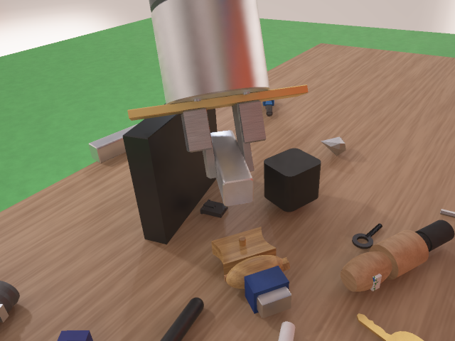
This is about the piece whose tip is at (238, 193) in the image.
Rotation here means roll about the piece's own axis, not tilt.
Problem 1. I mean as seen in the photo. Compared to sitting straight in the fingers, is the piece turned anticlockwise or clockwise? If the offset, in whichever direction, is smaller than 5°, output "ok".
ok
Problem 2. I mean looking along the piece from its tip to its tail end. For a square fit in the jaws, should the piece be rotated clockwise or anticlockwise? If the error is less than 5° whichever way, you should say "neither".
neither
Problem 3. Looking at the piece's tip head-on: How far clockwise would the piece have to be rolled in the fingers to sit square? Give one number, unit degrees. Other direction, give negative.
0
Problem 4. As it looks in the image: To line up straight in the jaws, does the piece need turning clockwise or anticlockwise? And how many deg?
0°
